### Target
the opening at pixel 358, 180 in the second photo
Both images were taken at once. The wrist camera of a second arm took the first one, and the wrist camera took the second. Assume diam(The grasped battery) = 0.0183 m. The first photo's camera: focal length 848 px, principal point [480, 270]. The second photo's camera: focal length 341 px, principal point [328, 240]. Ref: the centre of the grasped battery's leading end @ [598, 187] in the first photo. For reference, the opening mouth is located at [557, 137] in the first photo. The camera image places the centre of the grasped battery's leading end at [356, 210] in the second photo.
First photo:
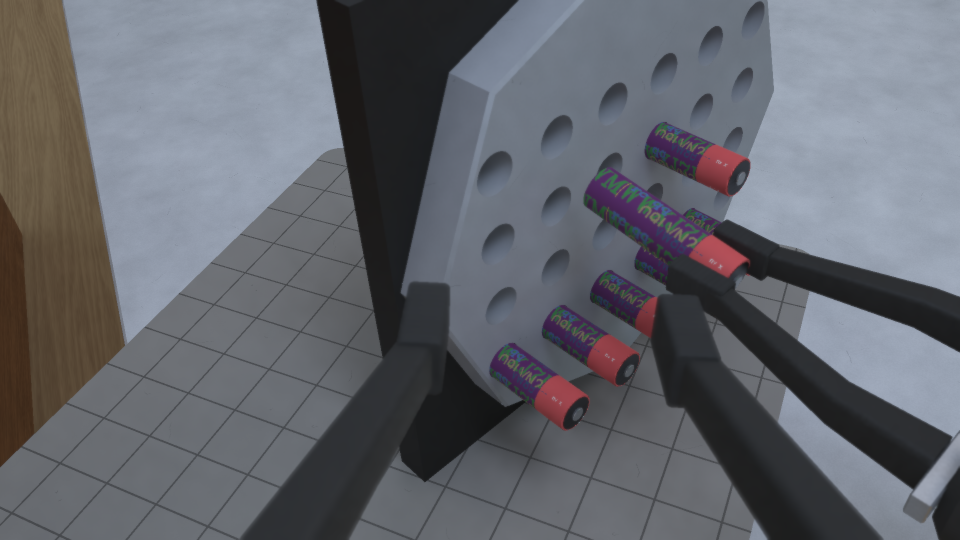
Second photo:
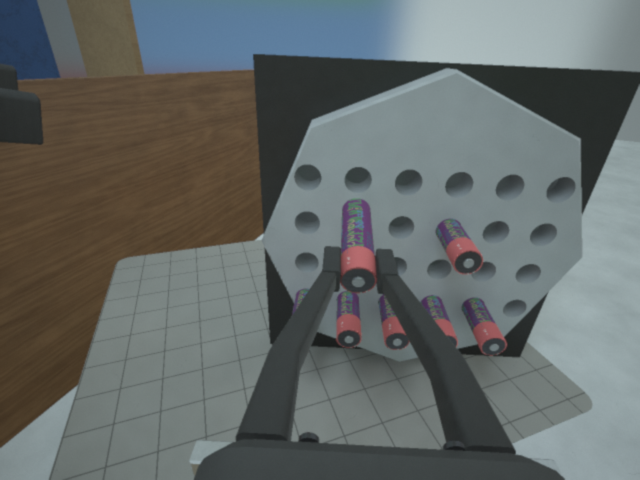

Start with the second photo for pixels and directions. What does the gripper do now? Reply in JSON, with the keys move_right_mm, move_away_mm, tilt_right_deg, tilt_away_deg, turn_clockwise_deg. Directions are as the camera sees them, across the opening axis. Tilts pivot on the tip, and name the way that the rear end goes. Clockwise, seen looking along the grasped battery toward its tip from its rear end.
{"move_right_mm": 3.4, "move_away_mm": -11.9, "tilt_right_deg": 2, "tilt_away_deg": -8, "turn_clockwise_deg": 0}
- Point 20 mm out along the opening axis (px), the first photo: [595, 156]
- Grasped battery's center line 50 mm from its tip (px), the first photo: [700, 257]
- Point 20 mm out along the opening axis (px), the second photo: [359, 190]
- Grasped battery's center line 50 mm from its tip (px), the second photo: [357, 261]
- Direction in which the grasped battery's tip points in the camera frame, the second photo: [0.05, -0.60, 0.79]
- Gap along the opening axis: 23.3 mm
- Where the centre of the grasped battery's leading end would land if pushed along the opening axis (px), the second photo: [354, 196]
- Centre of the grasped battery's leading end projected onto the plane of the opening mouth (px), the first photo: [554, 164]
